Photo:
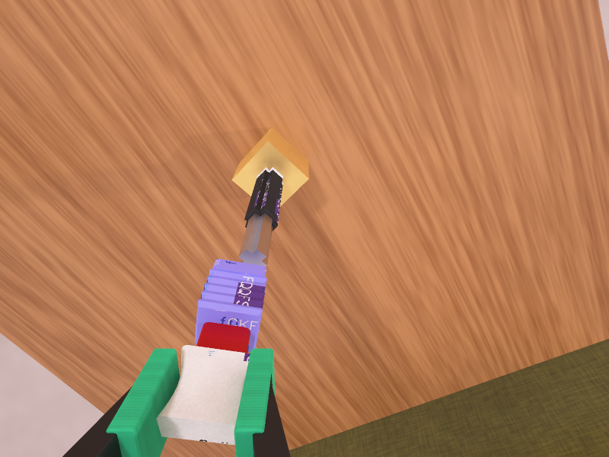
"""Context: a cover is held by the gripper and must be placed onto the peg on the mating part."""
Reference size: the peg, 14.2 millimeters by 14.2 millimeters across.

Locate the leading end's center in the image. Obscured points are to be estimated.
(238, 282)
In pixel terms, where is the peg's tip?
(252, 261)
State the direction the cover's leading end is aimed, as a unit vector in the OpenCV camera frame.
[0.00, -0.48, 0.88]
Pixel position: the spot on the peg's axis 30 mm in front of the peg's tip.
(245, 297)
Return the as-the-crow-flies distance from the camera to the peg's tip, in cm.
19.9 cm
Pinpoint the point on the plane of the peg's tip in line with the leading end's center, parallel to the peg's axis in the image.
(244, 260)
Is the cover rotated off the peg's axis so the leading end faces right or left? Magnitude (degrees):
Left, 0.1°
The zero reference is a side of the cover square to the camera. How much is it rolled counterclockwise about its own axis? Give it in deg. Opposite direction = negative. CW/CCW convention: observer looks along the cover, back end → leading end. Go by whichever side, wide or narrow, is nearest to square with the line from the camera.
+4.7
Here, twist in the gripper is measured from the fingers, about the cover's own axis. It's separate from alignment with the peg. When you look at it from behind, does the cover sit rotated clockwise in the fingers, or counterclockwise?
clockwise
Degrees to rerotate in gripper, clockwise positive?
-11.1°
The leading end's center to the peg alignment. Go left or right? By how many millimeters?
Right, 4.5 mm
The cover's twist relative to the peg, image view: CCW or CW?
CCW
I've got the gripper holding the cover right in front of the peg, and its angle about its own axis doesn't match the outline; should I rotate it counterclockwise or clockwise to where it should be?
Rotate it 32.9° clockwise.
